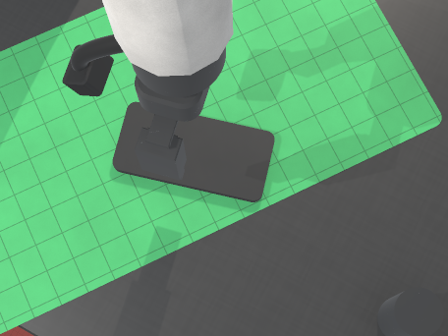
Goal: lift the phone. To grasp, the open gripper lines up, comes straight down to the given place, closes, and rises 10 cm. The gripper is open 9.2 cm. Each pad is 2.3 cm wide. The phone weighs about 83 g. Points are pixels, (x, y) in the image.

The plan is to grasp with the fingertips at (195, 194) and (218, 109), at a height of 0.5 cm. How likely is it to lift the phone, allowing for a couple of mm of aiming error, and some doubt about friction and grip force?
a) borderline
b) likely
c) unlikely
b
